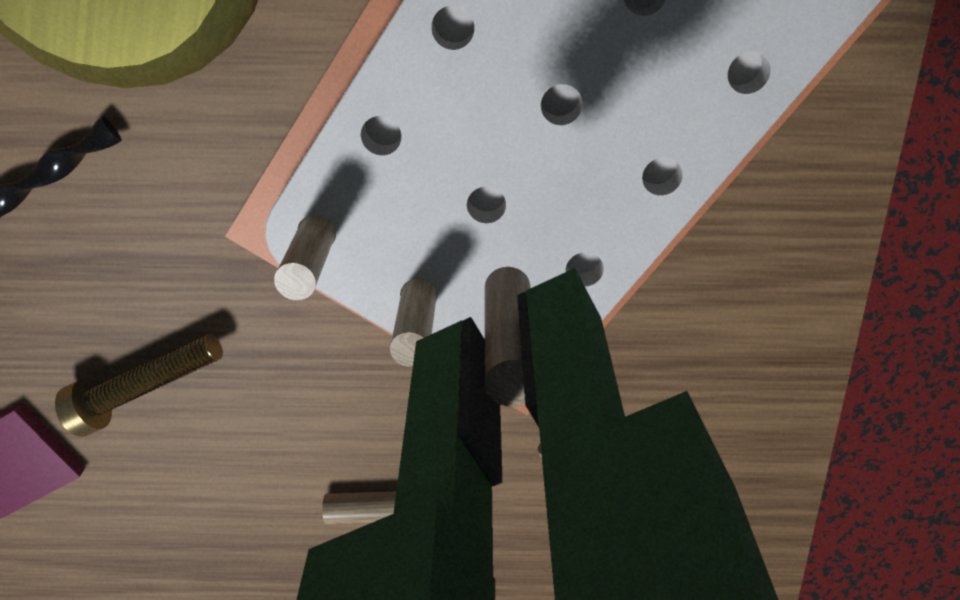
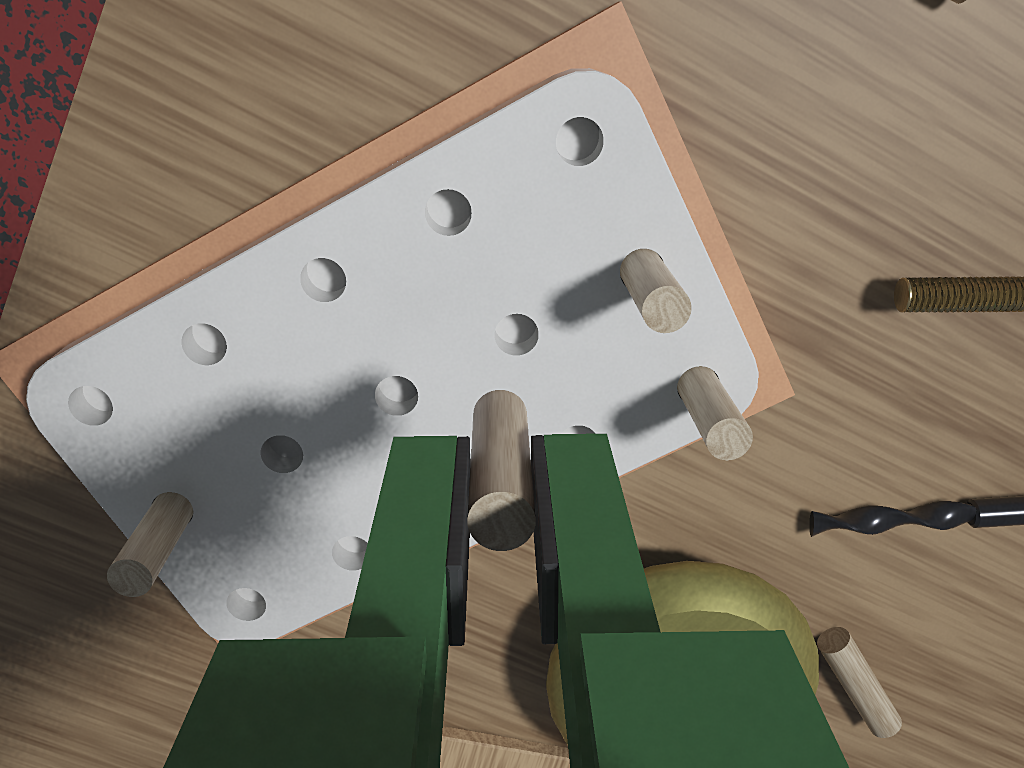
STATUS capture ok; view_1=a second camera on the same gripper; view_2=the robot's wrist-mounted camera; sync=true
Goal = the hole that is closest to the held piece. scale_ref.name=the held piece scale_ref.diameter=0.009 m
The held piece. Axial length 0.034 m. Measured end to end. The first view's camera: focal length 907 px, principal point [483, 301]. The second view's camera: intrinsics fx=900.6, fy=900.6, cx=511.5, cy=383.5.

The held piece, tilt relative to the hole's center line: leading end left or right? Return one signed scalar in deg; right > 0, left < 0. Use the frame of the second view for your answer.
1
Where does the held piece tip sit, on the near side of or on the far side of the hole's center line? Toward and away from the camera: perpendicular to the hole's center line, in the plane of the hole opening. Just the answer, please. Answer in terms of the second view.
Near side
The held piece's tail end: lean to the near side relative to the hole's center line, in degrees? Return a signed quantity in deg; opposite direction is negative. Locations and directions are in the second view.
0
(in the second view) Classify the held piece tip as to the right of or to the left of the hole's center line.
Left
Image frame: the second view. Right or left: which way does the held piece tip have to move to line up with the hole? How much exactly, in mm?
Right, 4.2 mm
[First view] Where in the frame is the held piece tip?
[507, 287]
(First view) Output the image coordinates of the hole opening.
[486, 205]
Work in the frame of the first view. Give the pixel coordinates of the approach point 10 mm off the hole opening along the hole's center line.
[485, 221]
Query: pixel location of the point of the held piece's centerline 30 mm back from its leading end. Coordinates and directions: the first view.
[511, 368]
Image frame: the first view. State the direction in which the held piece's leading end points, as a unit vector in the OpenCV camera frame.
[0.00, -0.46, 0.89]
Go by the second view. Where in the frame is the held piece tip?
[500, 414]
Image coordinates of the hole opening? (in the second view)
[516, 334]
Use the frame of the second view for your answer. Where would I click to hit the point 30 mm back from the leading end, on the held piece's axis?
[501, 504]
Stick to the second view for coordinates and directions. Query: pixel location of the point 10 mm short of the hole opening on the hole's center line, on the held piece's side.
[518, 351]
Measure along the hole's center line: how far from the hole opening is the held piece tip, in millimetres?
44.7 mm
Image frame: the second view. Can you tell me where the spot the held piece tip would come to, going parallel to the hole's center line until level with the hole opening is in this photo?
[496, 328]
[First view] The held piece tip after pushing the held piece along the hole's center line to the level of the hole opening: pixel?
[505, 202]
